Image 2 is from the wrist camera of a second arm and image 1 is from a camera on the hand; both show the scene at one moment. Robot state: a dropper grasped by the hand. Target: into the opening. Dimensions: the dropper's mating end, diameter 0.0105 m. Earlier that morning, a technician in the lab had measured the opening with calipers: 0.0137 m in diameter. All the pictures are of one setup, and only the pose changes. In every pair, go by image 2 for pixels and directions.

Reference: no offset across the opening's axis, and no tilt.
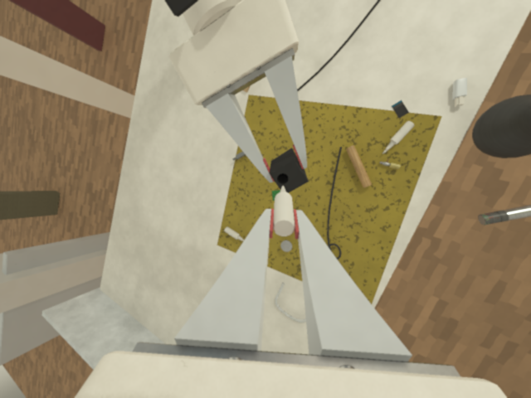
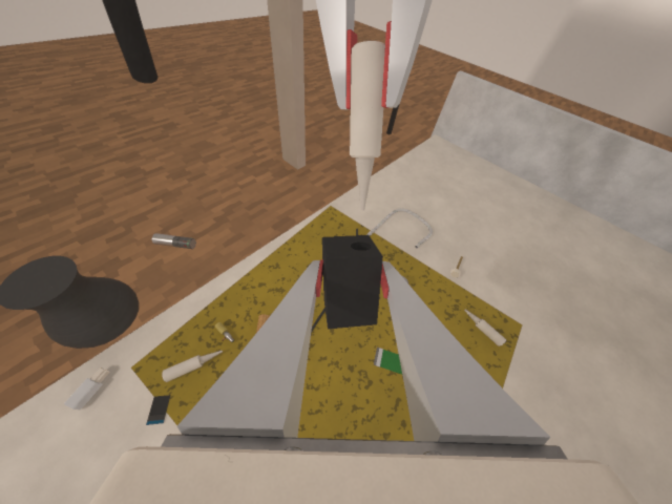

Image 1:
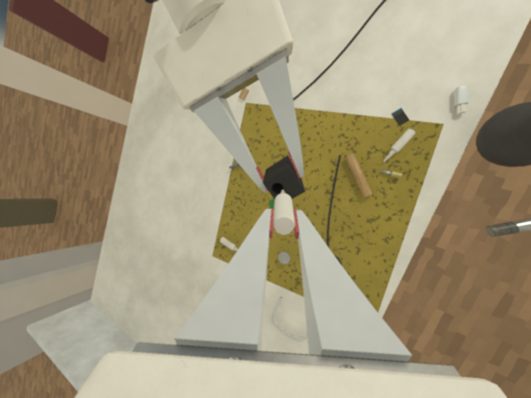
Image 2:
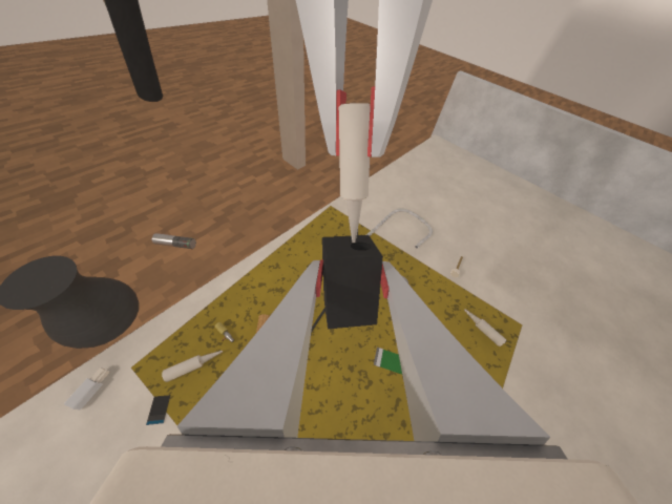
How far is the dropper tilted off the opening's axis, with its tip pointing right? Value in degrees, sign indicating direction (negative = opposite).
1.0
